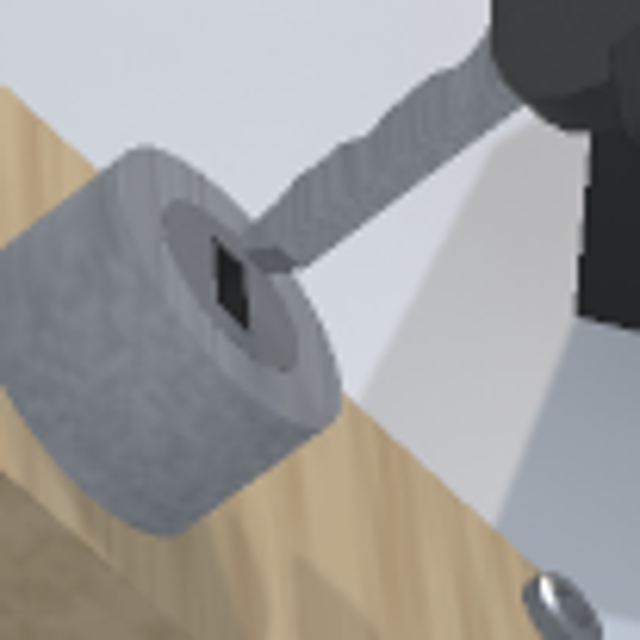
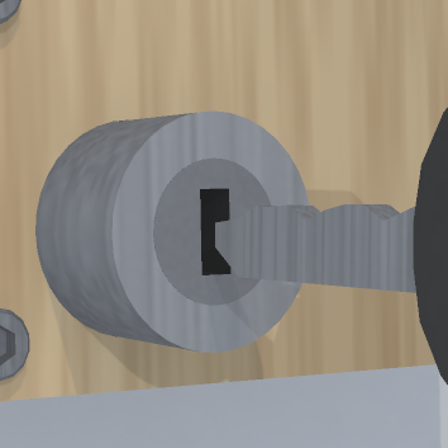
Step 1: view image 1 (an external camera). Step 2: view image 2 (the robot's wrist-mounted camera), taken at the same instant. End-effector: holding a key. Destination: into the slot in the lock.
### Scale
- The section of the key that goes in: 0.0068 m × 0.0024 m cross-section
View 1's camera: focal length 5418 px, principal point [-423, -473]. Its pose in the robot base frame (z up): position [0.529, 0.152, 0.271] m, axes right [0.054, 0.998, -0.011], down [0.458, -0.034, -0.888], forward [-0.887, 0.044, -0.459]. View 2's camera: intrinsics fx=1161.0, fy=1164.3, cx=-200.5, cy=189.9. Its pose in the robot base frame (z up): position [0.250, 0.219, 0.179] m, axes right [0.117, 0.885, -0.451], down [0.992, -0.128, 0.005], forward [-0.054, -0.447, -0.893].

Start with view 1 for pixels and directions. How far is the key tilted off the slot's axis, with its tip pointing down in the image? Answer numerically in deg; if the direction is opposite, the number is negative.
0

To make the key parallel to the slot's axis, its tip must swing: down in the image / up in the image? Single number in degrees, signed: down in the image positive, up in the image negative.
0

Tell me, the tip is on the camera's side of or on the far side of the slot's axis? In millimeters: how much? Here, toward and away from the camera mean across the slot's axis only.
0.6 mm to the camera's side

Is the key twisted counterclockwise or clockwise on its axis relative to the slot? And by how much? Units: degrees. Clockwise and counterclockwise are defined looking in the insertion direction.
2 degrees clockwise

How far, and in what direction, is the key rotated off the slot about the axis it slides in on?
2 degrees clockwise
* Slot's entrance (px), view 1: [231, 285]
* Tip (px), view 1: [252, 254]
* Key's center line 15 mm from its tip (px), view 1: [436, 116]
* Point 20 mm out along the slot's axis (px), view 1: [476, 102]
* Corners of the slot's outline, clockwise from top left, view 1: [211, 236], [244, 265], [250, 335], [217, 305]
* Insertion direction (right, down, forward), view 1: [-0.71, 0.61, 0.36]
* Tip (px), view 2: [226, 234]
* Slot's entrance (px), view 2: [215, 231]
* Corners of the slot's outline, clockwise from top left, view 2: [199, 188], [229, 188], [230, 274], [201, 275]
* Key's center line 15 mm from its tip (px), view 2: [365, 240]
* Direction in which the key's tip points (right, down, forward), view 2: [-0.32, 0.01, 0.95]
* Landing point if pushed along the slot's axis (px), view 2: [206, 234]
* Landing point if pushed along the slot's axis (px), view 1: [221, 278]
